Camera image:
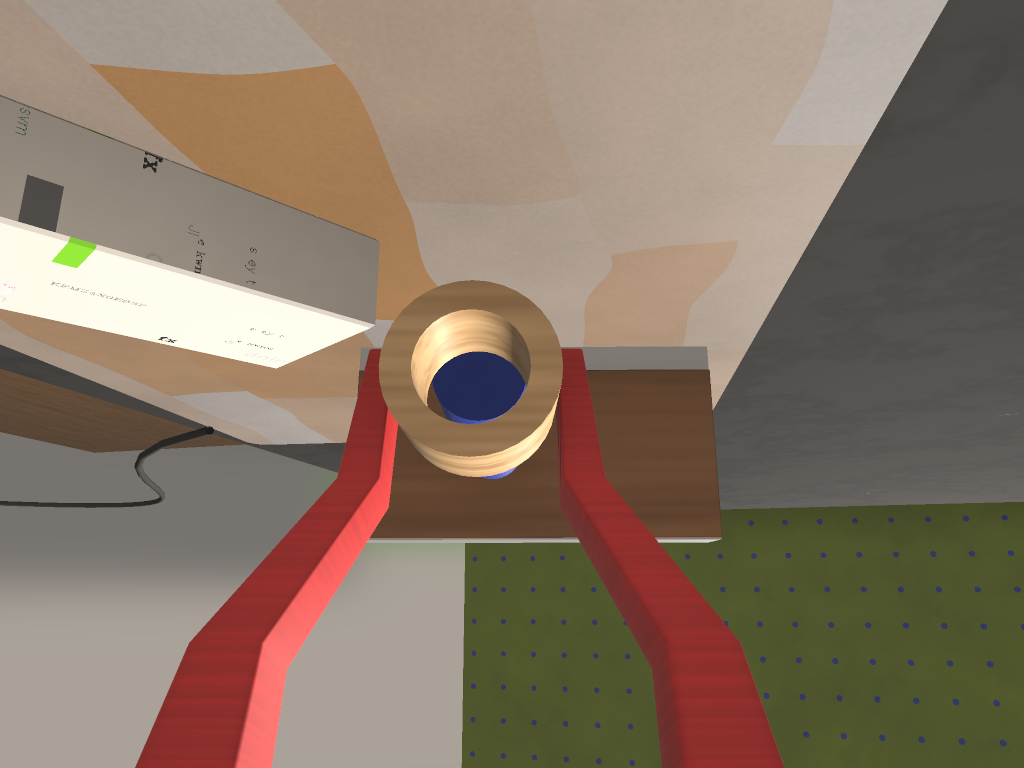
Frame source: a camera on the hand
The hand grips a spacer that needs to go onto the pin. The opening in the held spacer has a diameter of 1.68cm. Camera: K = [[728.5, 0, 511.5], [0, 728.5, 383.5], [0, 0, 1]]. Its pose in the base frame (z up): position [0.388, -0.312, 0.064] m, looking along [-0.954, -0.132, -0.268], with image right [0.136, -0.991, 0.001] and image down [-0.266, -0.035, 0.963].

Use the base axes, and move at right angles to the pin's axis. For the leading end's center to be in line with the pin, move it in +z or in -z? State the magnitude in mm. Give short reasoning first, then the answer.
Move right ≈ 1.0 mm, along [0.14, -0.97, -0.19]
Move away from the camera ≈ 5.4 mm, along [-0.03, 0.19, -0.98]
z: 1.0 × -0.19 + 5.4 × -0.98 = -5.5 mm
Answer: -z, 5.5 mm
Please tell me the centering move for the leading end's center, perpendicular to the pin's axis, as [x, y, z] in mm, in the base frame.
[0.0, 0.0, -5.5]
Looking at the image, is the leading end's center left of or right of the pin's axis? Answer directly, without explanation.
Left
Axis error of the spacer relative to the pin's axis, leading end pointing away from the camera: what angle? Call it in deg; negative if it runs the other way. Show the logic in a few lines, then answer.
If it were straight, the spacer would be seen about 15° from end-on
It's seen about 15° from end-on
Its tail end leans 15 - 15 = 0°
Answer: 0
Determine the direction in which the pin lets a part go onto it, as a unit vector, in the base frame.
[-0.99, -0.14, 0.00]
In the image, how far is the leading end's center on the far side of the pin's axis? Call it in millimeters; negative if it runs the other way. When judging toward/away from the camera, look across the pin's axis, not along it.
-5.4
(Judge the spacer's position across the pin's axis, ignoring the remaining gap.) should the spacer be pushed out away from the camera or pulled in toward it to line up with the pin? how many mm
pushed out away from the camera, 5.4 mm
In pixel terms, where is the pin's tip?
[479, 374]
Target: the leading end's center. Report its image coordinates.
[477, 399]
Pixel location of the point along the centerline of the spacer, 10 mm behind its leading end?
[474, 383]
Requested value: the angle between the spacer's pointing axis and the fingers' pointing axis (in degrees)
70 degrees
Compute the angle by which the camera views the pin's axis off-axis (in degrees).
17 degrees
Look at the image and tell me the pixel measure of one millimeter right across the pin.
5.8
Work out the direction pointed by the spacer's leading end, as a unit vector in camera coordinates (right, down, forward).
[0.00, 0.27, 0.96]
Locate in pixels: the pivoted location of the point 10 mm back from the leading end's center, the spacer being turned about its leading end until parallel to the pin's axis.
[474, 383]
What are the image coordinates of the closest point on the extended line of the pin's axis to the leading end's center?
[477, 367]
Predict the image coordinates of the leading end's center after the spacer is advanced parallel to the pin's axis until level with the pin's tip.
[478, 405]
